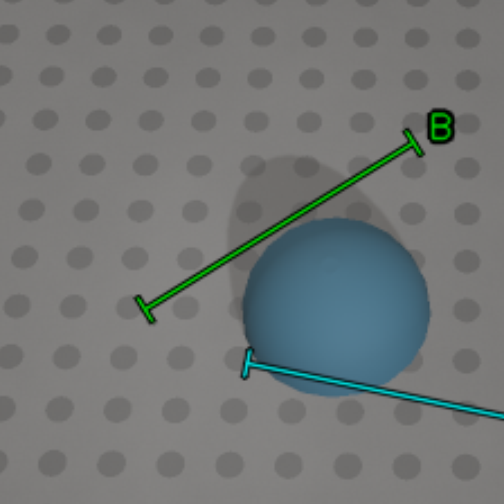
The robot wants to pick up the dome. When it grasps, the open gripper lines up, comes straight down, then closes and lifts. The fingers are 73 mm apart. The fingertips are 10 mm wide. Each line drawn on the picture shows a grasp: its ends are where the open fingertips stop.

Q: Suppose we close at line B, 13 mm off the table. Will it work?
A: No
